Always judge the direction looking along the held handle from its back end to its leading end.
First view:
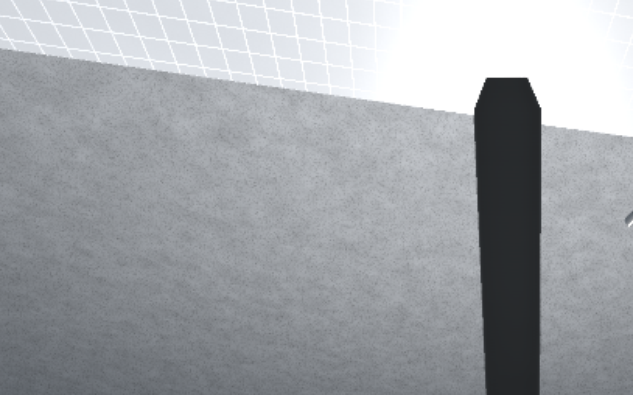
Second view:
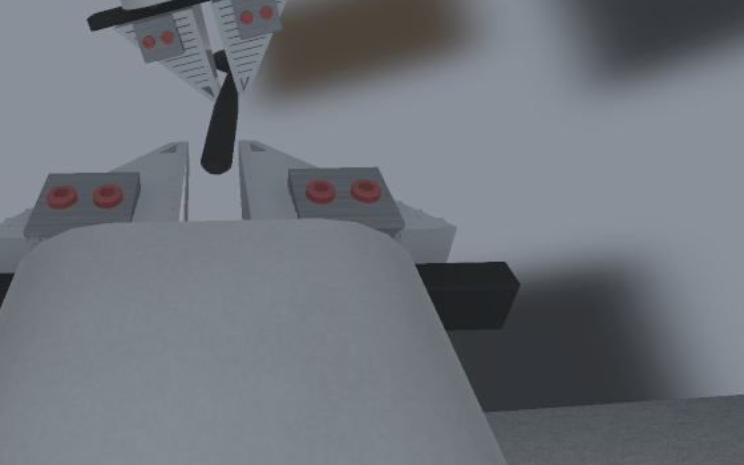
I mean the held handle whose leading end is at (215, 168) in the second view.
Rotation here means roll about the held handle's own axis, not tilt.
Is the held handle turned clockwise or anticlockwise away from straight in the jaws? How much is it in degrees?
Anticlockwise, 17.5°
